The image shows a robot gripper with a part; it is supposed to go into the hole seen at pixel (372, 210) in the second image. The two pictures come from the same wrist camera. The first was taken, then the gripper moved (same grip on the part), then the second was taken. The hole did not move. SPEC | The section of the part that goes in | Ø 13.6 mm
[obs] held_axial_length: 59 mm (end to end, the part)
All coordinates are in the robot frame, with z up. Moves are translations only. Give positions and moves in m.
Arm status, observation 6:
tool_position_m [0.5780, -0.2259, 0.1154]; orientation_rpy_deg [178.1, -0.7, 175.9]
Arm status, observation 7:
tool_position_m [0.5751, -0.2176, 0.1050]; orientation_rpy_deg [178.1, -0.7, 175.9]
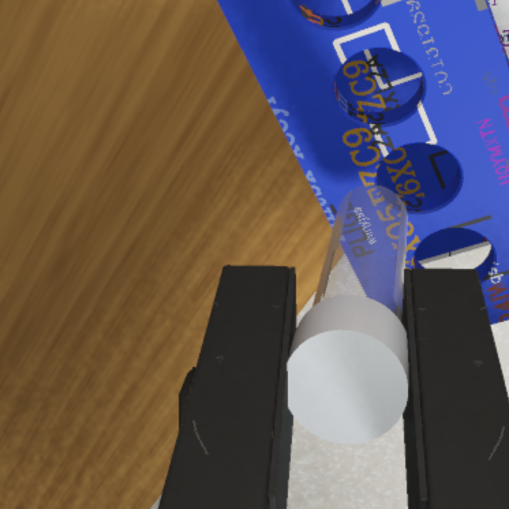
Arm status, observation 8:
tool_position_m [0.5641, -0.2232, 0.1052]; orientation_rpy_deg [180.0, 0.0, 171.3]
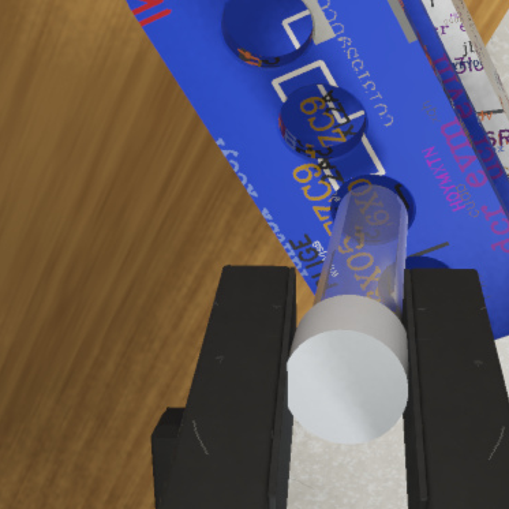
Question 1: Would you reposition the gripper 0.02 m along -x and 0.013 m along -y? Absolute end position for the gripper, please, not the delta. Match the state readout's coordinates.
[0.5441, -0.2362, 0.1052]
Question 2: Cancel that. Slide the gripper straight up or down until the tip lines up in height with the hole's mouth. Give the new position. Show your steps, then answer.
Now at [0.5641, -0.2232, 0.1052]
Move by [0.0000, 0.0000, -0.0067]
x: 0.5641 + 0.0000 = 0.5641
y: -0.2232 + 0.0000 = -0.2232
z: 0.1052 - 0.0067 = 0.0985
Answer: [0.5641, -0.2232, 0.0985]
